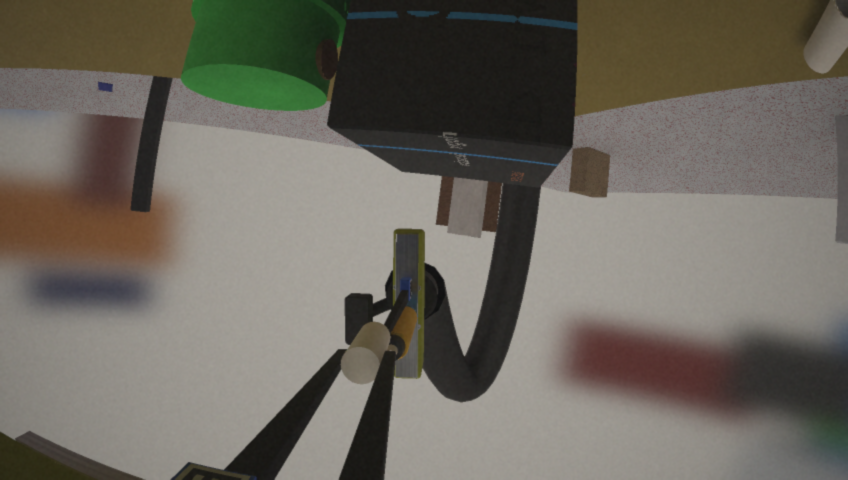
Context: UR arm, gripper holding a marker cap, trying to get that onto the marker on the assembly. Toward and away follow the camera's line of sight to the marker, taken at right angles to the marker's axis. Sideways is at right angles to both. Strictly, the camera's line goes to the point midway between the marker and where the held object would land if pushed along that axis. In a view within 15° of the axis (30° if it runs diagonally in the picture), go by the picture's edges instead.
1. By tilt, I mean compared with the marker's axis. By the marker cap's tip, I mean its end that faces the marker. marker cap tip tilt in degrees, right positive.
-2
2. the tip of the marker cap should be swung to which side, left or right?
right
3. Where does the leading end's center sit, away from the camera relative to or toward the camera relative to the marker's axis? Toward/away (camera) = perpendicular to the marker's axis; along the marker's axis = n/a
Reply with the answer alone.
Toward
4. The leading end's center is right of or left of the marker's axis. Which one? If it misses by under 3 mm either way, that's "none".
Left
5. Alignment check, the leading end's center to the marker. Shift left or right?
Right
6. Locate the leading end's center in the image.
(374, 336)
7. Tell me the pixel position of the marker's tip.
(389, 353)
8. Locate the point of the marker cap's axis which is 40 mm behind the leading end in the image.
(362, 360)
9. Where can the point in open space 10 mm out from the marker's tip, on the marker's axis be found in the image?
(387, 359)
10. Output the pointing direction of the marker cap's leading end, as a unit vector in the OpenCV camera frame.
[0.01, -0.02, 1.00]
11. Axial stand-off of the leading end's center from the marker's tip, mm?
4.5 mm
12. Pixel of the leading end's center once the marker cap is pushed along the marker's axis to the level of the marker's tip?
(376, 334)
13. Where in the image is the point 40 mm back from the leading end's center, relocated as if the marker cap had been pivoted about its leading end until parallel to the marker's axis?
(359, 360)
